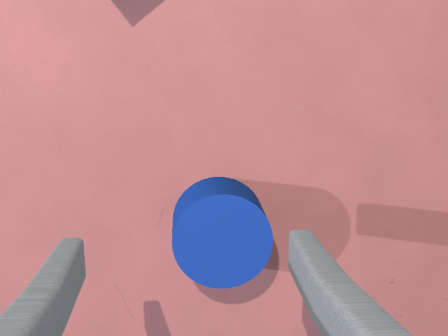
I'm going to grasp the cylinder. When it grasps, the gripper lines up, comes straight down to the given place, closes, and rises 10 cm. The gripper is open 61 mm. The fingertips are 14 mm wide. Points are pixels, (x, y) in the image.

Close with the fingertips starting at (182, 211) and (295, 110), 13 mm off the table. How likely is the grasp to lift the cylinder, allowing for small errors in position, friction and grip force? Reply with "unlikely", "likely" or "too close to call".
unlikely
